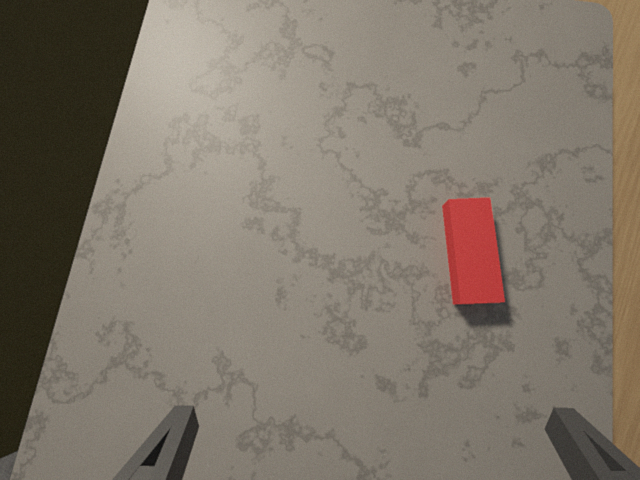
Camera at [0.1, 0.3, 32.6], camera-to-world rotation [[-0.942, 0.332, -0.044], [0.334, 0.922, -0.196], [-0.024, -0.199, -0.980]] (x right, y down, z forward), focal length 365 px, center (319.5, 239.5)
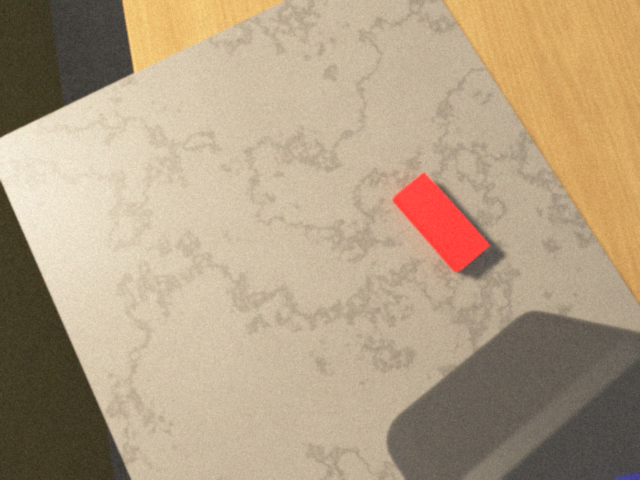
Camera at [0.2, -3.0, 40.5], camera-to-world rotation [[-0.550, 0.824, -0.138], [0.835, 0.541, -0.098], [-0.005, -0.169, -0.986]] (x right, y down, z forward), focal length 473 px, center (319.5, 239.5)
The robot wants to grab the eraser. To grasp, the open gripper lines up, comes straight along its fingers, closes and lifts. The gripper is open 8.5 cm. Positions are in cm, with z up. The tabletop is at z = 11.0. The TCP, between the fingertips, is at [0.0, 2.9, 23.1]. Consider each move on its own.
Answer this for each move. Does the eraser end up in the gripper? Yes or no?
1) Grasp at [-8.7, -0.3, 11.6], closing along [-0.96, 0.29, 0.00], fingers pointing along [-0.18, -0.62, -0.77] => Yes
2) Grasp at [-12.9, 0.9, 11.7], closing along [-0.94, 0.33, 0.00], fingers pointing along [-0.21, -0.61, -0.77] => No
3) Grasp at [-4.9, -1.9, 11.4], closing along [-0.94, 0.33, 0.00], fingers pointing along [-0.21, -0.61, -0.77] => No
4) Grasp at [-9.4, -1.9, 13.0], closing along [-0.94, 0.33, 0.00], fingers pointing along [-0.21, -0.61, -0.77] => No
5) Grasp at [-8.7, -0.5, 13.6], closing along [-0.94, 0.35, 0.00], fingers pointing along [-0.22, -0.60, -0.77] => No
